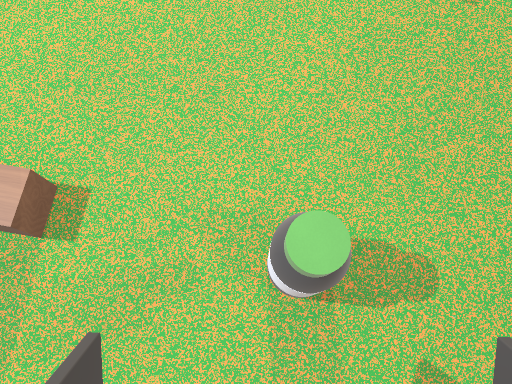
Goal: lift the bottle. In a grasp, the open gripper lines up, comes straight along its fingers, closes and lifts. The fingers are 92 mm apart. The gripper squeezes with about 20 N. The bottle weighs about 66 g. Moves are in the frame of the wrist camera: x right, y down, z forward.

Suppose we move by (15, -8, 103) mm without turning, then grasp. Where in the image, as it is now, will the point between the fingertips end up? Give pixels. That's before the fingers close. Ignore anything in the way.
(307, 261)

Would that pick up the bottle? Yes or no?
Yes

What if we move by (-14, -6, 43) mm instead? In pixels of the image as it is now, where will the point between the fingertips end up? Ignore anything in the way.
(244, 297)

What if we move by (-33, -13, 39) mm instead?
(185, 278)

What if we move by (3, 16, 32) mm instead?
(296, 377)

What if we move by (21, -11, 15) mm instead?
(370, 305)
